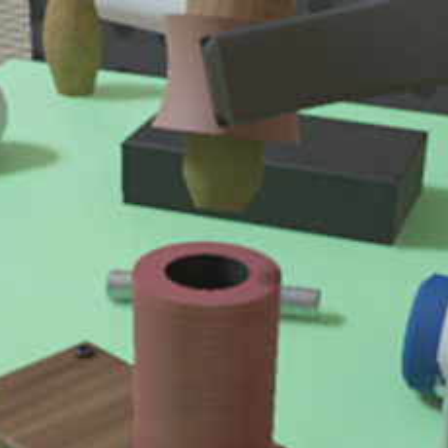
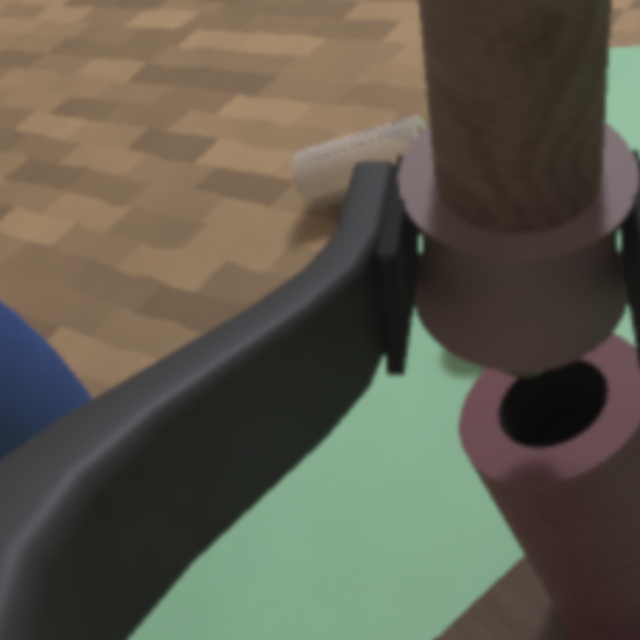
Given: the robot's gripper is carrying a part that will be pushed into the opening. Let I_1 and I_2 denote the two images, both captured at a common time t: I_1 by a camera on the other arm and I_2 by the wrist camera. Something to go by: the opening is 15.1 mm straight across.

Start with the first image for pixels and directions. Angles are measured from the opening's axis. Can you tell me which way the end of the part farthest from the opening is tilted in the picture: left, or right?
Right
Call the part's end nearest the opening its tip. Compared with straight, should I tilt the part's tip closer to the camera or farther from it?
Farther from the camera.
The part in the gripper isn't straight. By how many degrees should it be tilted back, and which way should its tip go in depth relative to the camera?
19°, tip away from the camera
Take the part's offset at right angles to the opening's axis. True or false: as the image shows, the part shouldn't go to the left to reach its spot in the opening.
False
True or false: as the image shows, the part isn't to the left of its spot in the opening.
True
